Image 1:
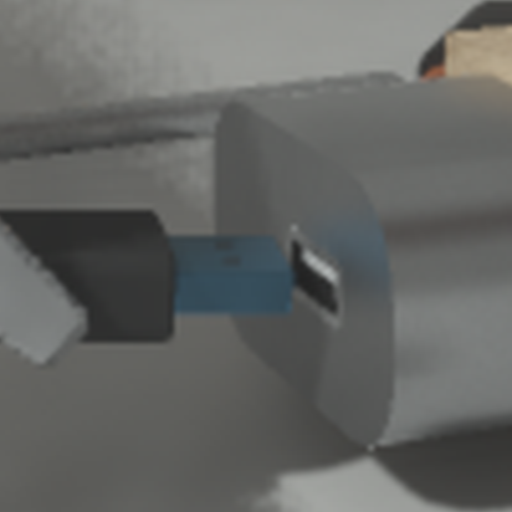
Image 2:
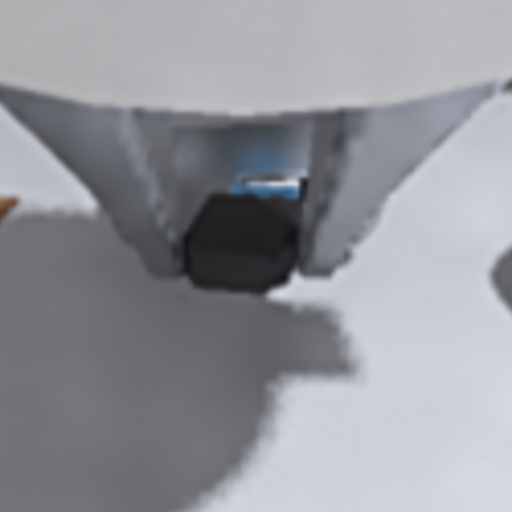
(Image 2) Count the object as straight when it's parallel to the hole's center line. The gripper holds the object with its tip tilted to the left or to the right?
The tip is tilted to the right.
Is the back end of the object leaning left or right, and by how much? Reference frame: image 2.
Left, 10°
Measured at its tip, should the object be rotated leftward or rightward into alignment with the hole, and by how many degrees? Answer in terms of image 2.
Leftward, 10°
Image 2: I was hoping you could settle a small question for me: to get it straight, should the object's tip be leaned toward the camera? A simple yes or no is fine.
Yes
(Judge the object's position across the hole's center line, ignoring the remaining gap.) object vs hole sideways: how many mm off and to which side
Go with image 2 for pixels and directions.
1.5 mm, left
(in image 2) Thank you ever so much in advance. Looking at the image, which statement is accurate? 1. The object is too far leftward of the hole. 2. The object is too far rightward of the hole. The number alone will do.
1
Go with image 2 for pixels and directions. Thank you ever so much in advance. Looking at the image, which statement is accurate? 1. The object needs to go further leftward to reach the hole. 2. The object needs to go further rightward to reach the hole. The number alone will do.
2
